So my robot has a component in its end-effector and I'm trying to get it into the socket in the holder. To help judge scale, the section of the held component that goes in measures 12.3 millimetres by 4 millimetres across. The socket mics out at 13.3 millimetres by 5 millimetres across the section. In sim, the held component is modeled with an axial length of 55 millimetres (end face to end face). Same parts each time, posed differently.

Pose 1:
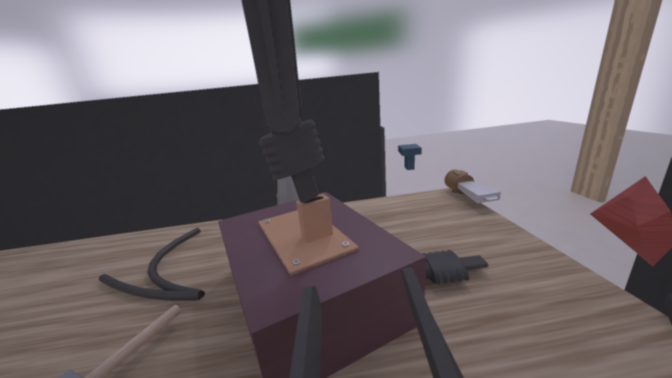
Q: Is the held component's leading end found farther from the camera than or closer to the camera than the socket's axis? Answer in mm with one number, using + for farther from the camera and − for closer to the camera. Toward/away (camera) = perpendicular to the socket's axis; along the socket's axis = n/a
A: -4

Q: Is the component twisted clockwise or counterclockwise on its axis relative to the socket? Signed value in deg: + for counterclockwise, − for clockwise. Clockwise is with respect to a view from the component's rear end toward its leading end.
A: 5

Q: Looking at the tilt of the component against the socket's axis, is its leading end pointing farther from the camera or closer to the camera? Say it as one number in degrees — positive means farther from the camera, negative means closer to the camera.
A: 3

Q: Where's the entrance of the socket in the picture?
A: [312, 199]

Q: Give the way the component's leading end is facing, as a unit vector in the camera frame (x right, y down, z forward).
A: [0.25, 0.87, 0.42]

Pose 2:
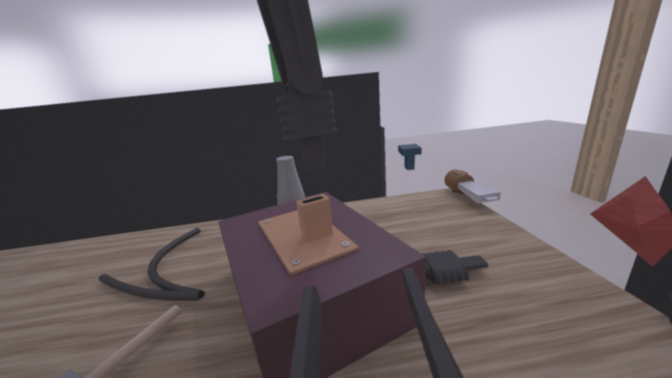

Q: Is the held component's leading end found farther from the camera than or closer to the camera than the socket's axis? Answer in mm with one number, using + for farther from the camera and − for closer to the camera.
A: 2

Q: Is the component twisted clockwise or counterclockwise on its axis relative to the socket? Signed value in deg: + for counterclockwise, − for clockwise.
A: 1

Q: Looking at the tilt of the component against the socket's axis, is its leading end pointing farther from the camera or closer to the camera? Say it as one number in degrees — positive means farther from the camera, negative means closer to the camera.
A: -3

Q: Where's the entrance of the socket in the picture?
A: [312, 199]

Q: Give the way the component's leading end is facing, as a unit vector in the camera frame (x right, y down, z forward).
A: [0.12, 0.94, 0.32]

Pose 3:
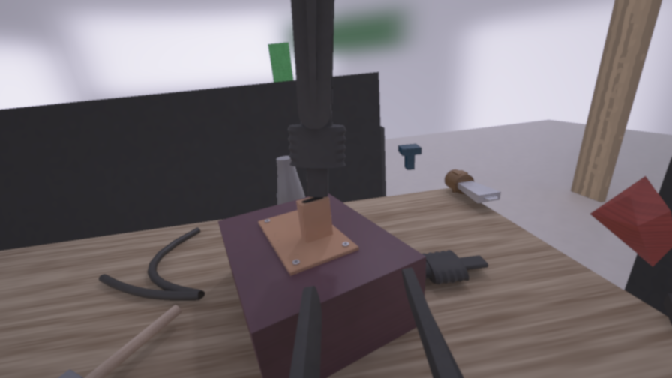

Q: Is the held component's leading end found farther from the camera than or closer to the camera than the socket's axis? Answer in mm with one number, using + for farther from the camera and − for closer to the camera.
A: 2

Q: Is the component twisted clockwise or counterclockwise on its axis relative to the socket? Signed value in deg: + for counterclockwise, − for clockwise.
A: -30

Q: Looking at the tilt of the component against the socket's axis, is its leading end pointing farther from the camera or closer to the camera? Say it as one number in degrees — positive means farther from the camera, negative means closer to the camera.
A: 1

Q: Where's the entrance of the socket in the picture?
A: [312, 199]

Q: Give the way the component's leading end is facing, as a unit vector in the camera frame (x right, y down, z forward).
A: [0.00, 0.93, 0.38]

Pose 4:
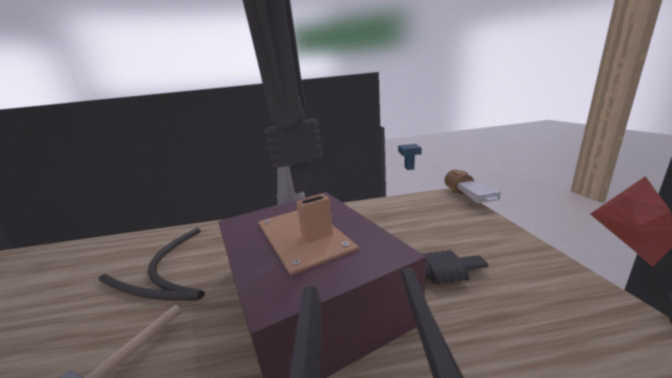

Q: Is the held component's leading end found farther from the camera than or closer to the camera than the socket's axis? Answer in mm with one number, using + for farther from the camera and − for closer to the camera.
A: 12

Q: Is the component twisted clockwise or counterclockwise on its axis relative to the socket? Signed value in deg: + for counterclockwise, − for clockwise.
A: -1

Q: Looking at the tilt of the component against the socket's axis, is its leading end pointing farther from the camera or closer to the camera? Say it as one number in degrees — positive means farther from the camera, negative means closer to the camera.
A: 0

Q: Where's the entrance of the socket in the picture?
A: [312, 199]

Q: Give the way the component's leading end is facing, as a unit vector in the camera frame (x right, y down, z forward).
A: [0.14, 0.92, 0.37]

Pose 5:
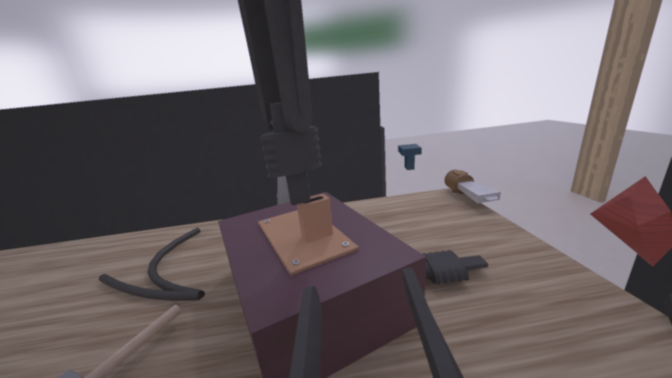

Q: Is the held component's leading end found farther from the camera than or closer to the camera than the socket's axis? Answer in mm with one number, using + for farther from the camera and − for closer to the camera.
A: -3

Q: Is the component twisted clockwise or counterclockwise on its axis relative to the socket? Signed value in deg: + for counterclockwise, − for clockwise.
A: 1

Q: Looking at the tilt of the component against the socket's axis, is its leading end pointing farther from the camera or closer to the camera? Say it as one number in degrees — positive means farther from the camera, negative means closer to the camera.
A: 0

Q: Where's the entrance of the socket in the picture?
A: [312, 199]

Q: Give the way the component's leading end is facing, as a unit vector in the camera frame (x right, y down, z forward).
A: [0.10, 0.93, 0.36]

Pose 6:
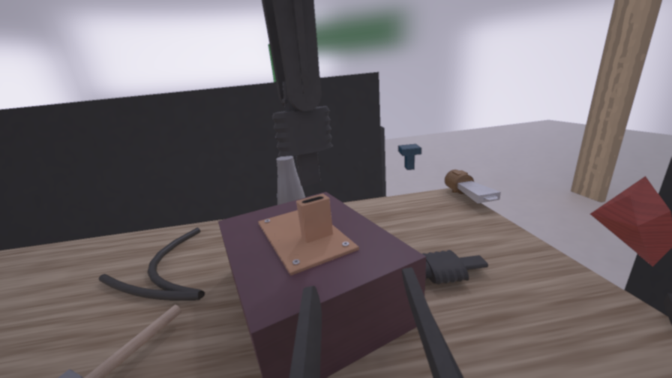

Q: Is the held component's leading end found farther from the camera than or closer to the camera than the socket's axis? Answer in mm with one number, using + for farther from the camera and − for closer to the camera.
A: 0

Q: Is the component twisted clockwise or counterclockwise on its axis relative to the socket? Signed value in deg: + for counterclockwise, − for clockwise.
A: 0

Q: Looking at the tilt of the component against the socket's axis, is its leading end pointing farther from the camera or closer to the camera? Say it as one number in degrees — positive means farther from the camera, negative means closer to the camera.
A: 0

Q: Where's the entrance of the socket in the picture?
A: [312, 199]

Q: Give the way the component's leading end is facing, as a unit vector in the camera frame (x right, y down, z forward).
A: [0.09, 0.93, 0.36]
